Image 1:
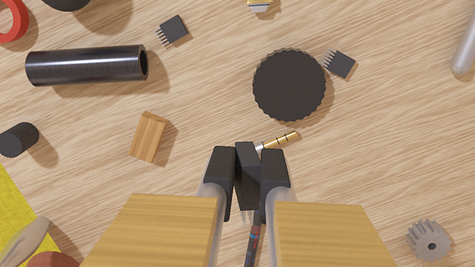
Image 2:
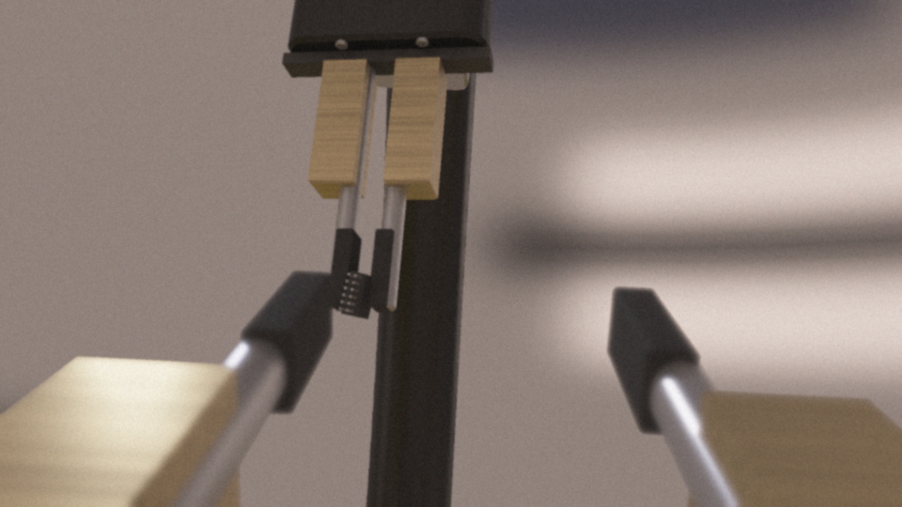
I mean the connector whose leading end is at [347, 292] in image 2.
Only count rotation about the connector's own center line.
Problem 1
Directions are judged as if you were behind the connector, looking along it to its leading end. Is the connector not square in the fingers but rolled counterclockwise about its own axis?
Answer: yes
